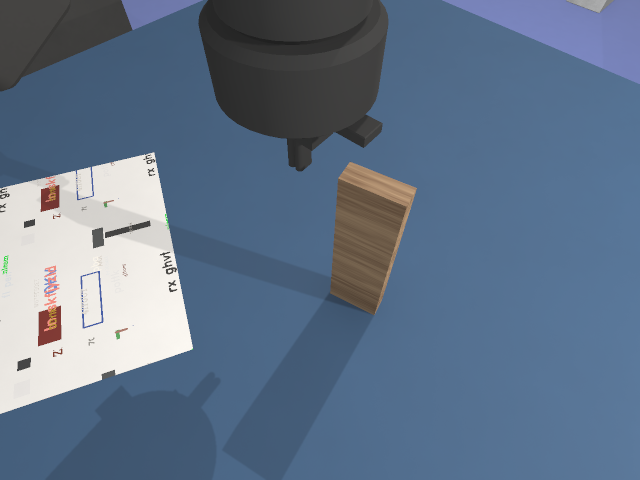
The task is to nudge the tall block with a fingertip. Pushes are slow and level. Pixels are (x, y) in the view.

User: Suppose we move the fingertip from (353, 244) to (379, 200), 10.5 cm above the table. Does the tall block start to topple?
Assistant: Yes
